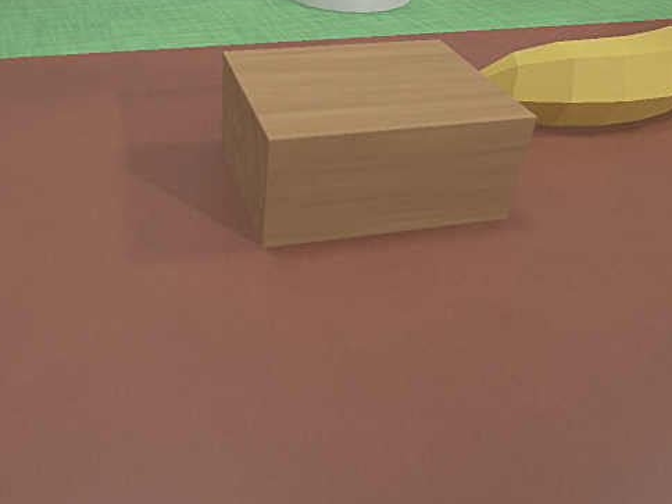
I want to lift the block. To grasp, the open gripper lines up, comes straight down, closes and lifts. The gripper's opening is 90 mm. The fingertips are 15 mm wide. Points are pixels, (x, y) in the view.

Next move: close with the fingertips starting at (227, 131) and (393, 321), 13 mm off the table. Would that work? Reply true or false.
false
